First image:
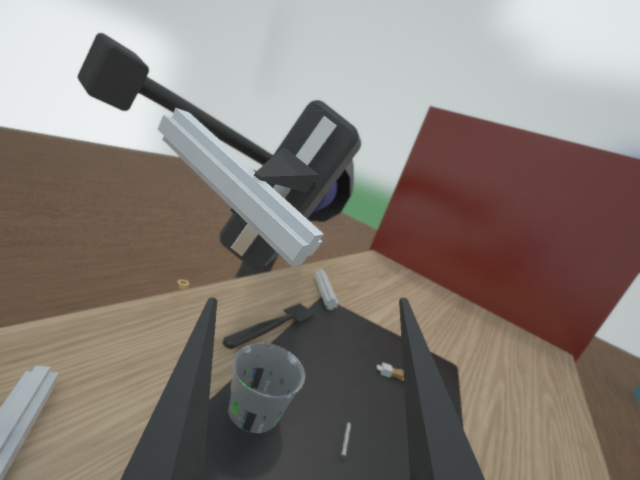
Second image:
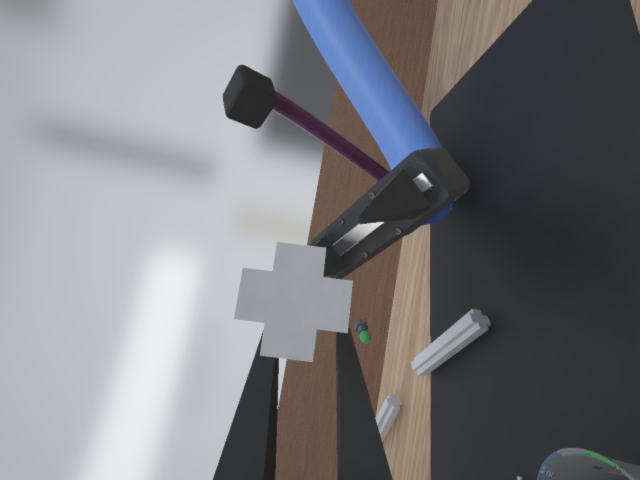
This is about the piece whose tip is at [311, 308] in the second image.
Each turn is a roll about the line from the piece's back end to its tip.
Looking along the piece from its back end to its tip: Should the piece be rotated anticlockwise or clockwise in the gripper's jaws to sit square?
anticlockwise
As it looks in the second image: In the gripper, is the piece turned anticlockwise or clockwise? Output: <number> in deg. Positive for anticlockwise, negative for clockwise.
-7
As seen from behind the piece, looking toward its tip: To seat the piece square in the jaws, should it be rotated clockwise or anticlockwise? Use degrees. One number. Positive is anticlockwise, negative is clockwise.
7
